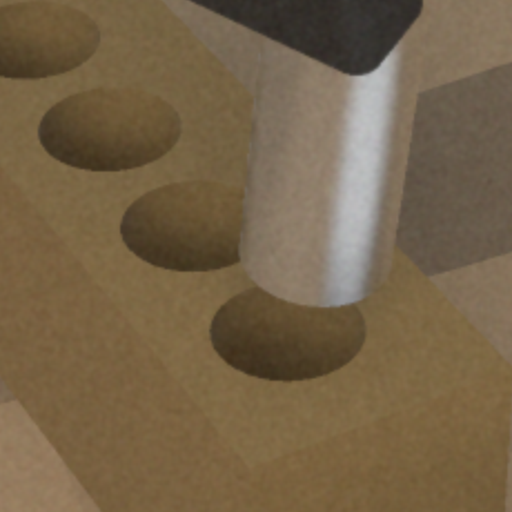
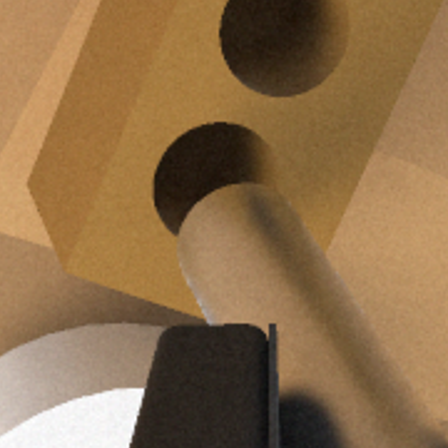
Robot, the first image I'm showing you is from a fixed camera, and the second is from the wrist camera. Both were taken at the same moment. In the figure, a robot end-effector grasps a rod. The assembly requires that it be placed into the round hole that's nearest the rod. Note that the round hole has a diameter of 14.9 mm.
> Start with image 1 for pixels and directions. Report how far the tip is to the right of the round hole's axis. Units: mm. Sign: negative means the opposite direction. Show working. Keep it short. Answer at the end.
Tip at [315, 255], round hole at [287, 330]
Gap along the axis ≈ 10.3 mm
Pushed straight in, it lands at [315, 342]
Its miss has a component of 27.4 px to the right
Scale that way ≈ 10.54 px/mm
Offset = 27.4 / 10.54 = 2.6 mm
=> 2.6
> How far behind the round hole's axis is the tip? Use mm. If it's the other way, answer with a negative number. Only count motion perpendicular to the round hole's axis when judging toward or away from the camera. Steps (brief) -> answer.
Image 1: tip at [315, 255], round hole at [287, 330]
Image 2: tip at [239, 242], round hole at [217, 186]
Let g be the gap along the axis, d the offset away from image 1's camera, and s the offset to the right in image 1
s ≈ 2.6 mm
In image 1 it looks 6.8 mm out along the axis: 0.78 g + 0.63 d = 6.8
In image 2 it looks -1.7 mm across the axis (right is positive): 1.0 d + 0.04 s = -1.7
Solving: g = 10.2 mm, d = -1.8 mm
=> -1.8
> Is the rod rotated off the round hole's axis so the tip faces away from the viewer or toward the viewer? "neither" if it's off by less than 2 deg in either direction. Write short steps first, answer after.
Tip at [315, 255]
10 mm back along its center line: [326, 169]
If it were straight, that would be at [315, 166]
The difference has a component of 3.2 px toward the viewer
At about 6.65 px/mm, that's 3.2 / 6.65 = 0.5 mm
Its rear end leans asin(0.5 / 10) = 3° that way, so its tip points away from the viewer
=> away
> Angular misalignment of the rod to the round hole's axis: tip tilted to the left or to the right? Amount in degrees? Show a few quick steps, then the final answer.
Tip at [315, 255]
10 mm back along its center line: [326, 169]
If it were straight, that would be at [315, 166]
The difference has a component of 10.7 px to the right
At about 11.18 px/mm, that's 10.7 / 11.18 = 1.0 mm
Its rear end leans asin(1.0 / 10) = 6° that way, so its tip points to the left
=> left, 6 deg
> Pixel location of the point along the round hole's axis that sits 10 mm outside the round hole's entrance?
[287, 246]
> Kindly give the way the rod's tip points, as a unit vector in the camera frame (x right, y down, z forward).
[-0.07, 0.65, 0.75]
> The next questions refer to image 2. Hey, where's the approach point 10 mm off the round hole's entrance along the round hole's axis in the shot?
[237, 214]
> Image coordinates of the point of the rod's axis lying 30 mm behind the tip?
[319, 377]
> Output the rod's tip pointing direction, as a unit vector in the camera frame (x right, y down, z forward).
[-0.28, -0.51, 0.81]
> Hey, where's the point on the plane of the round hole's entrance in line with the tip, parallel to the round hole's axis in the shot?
[218, 212]
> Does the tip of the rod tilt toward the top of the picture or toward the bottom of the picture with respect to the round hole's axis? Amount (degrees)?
up, 6 deg
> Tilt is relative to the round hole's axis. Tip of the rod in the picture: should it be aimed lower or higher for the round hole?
lower
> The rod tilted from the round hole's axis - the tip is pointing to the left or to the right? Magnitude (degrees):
left, 1 deg
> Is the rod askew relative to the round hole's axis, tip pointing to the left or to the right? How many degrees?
left, 1 deg
